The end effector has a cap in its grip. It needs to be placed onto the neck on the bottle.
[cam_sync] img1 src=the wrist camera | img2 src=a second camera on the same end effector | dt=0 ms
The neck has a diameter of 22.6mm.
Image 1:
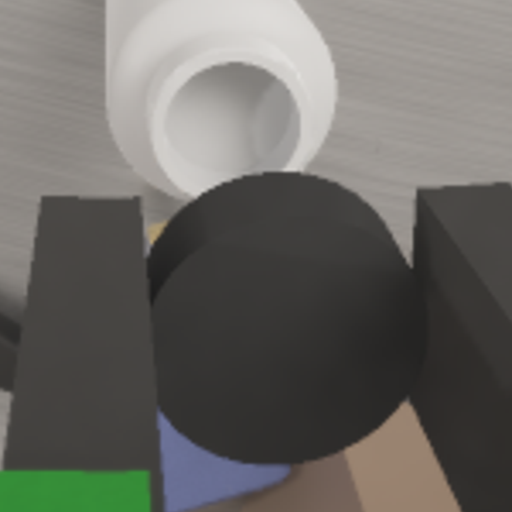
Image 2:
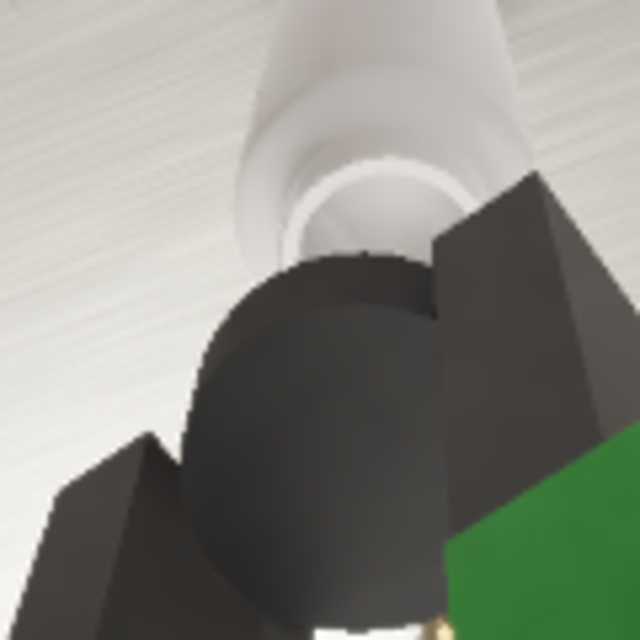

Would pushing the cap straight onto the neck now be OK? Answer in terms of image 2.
Not yet. Move the cap 2.1 mm right and 3.2 mm to the far side. Then push it straight on.

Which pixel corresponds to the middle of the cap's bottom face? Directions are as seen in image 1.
(271, 292)

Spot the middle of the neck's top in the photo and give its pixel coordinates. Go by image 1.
(232, 128)

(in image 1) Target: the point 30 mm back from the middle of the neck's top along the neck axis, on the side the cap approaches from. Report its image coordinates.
(258, 208)

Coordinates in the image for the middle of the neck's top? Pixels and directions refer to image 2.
(388, 261)

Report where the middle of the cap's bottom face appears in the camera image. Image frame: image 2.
(362, 410)

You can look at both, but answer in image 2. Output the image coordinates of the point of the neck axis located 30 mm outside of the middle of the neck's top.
(388, 378)

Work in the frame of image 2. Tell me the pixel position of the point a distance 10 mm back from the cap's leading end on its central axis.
(359, 464)

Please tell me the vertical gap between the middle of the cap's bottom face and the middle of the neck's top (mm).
44.3 mm

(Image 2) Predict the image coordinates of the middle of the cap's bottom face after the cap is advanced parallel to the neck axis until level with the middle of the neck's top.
(367, 230)

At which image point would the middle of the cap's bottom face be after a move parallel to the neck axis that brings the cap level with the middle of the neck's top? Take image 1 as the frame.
(230, 156)
